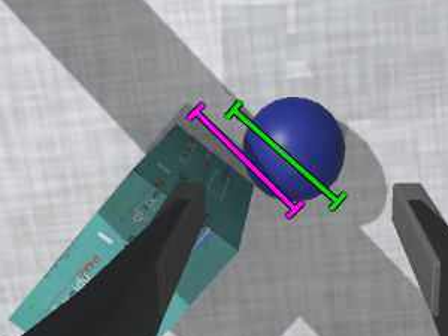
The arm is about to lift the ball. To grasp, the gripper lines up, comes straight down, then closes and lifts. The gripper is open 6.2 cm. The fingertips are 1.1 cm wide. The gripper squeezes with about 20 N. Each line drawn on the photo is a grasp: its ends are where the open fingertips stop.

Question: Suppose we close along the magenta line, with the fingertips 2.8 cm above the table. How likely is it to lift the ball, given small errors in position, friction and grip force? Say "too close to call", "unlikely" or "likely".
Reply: unlikely
